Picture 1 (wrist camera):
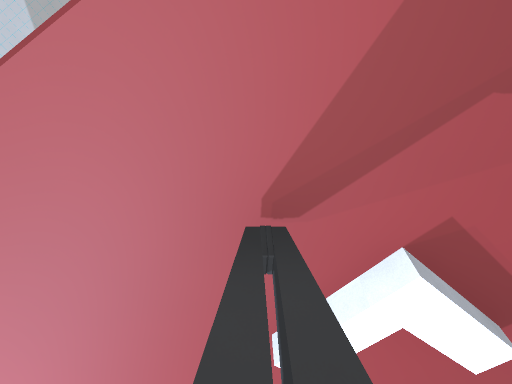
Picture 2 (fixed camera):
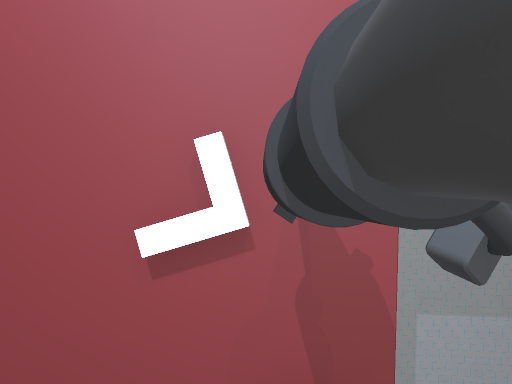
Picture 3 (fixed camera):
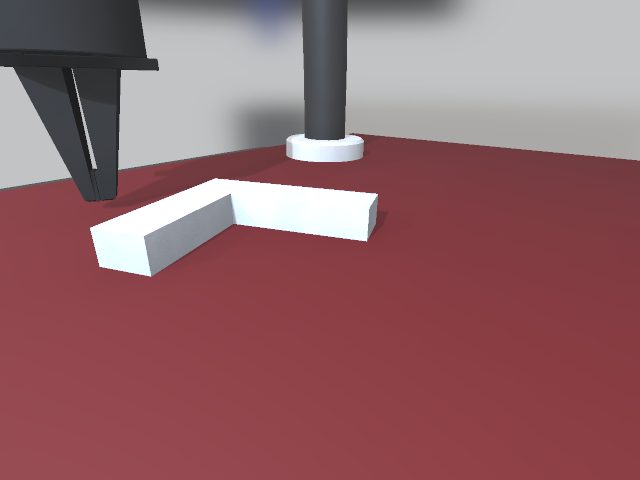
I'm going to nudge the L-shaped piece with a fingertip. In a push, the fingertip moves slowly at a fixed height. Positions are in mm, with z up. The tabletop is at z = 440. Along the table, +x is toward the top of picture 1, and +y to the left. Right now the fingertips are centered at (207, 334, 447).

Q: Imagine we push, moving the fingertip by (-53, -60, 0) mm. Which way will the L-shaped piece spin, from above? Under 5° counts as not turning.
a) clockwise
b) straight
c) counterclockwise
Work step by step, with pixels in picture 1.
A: The push goes from (264, 233) to (374, 305).
In picture 1, it goes mostly right.
The center of mass is at (399, 323). Projected to the push's height, it's at (397, 319).
The push's line passes through the center of mass.
Pushing right, through the center of mass, slides it with almost no turn.
Answer: b

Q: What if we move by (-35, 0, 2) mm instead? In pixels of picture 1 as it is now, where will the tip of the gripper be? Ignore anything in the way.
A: (264, 290)

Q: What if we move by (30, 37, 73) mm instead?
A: (86, 382)

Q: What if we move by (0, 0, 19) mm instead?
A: (267, 266)
